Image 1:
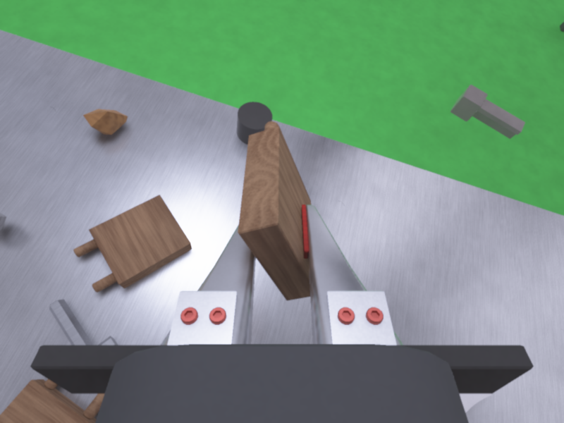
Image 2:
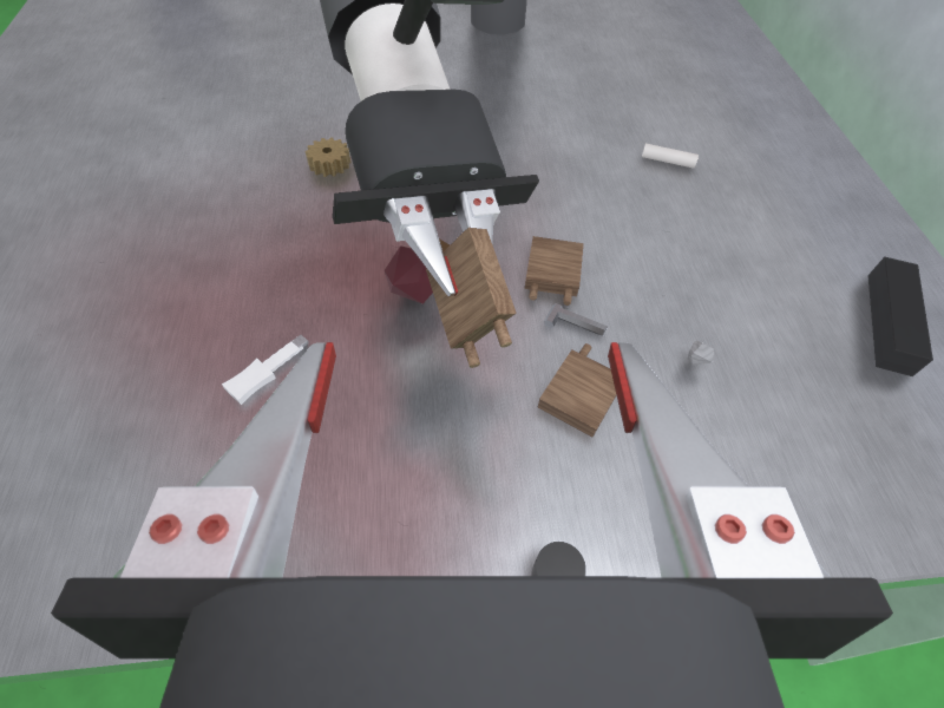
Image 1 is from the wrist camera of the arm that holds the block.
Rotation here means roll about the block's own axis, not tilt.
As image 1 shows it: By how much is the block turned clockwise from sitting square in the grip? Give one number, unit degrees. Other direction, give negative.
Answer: -20

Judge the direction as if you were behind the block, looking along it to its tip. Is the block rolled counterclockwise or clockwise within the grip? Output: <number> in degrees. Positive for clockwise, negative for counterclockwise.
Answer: -20

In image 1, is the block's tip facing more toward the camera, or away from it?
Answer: away
